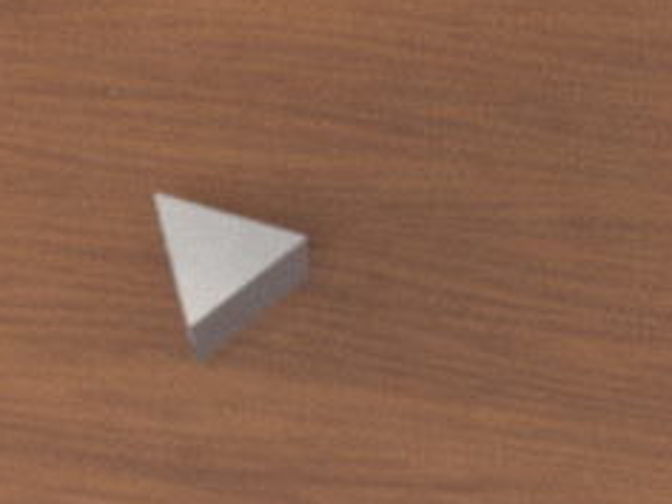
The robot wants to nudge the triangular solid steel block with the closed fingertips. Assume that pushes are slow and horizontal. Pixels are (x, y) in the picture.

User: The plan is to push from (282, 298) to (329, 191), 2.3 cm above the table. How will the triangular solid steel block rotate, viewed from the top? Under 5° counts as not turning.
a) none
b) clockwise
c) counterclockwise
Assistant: c
